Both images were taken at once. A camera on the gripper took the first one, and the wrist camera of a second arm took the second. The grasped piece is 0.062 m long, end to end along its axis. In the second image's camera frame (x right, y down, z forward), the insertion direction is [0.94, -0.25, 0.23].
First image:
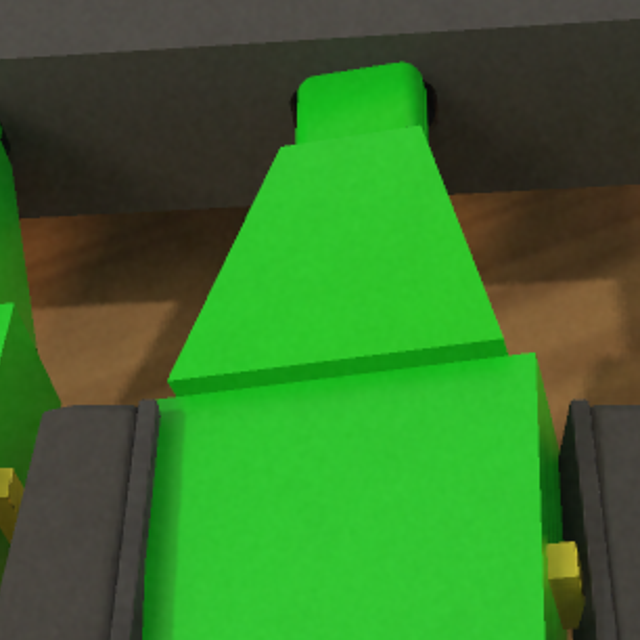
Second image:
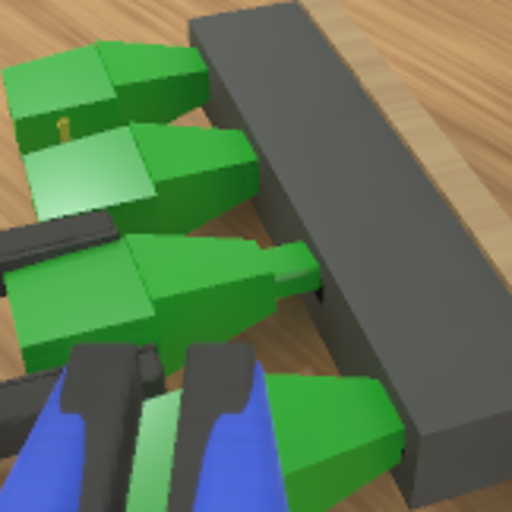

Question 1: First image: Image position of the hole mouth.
(364, 111)

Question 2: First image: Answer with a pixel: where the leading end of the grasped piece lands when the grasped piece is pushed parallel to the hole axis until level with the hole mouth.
(362, 89)

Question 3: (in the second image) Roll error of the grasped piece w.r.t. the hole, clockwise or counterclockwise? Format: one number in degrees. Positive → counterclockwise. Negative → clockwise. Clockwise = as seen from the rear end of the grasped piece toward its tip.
8

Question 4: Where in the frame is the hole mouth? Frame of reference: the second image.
(311, 274)

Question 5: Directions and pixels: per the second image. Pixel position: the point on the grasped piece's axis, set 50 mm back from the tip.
(76, 321)

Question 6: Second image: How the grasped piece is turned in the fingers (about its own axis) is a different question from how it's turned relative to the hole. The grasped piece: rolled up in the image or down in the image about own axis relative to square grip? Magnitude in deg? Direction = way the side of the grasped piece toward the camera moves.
up, 13 degrees

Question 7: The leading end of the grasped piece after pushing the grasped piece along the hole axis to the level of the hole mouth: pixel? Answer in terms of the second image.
(312, 264)

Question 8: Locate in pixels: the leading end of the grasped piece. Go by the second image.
(311, 264)

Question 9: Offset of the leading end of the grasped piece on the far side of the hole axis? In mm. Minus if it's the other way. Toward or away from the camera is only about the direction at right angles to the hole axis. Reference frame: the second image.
-2.1

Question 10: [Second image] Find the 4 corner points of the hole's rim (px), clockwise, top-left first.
(301, 240), (323, 281), (322, 308), (300, 267)

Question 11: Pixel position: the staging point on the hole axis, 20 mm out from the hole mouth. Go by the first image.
(364, 281)

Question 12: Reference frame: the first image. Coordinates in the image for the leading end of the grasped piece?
(362, 90)

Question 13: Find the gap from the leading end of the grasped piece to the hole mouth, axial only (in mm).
0.1 mm

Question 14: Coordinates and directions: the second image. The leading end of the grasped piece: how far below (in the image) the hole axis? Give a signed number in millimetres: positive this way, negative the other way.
-2.0

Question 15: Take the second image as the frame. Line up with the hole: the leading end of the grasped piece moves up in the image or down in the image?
down

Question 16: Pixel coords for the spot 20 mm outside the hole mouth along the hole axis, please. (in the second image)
(220, 296)
